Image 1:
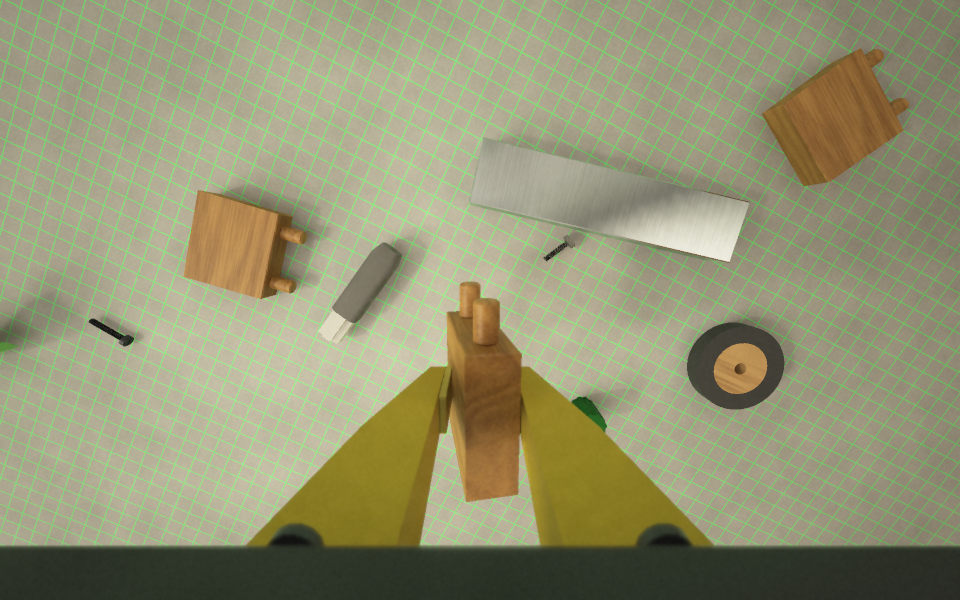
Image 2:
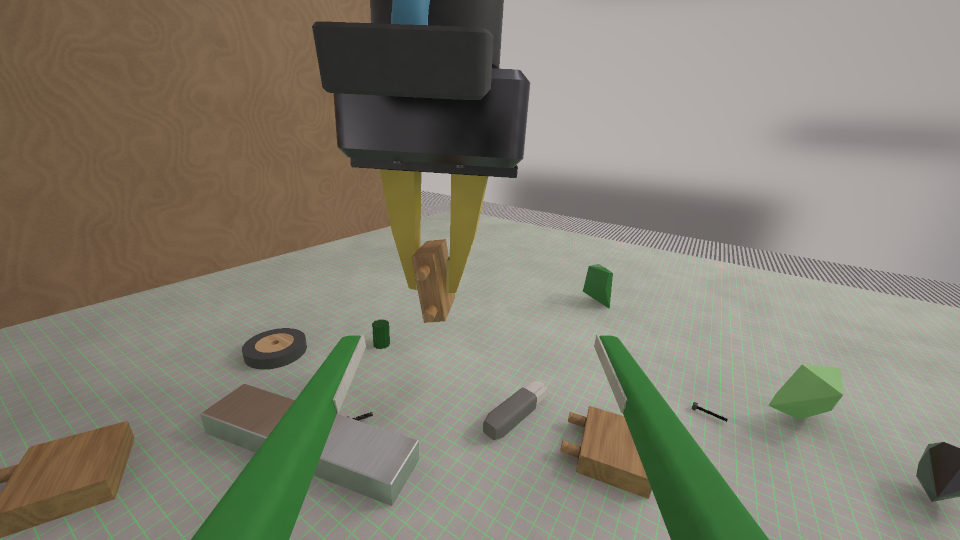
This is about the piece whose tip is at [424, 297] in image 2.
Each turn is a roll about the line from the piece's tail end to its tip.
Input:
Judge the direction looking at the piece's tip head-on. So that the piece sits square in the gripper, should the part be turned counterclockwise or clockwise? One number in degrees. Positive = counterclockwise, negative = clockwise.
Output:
-10.6
